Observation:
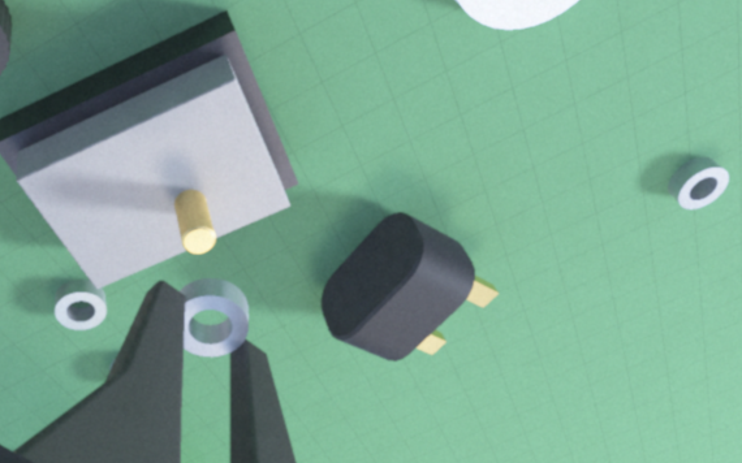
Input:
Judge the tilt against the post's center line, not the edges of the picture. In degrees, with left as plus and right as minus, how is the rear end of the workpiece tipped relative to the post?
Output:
+7.9°
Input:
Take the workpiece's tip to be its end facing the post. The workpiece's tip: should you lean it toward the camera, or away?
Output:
toward
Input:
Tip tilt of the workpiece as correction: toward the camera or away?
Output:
As correction, the tip should be tilted 7.5° toward the camera.
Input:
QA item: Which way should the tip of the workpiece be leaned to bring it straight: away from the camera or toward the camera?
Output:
The tip should be leaned 7.5° toward the camera.
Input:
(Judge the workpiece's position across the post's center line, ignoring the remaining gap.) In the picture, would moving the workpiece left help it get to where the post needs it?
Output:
No
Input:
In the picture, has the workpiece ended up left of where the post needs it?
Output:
Yes
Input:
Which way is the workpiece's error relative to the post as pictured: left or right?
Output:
Left
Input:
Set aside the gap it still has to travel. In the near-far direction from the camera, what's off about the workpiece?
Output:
It's too near the camera.
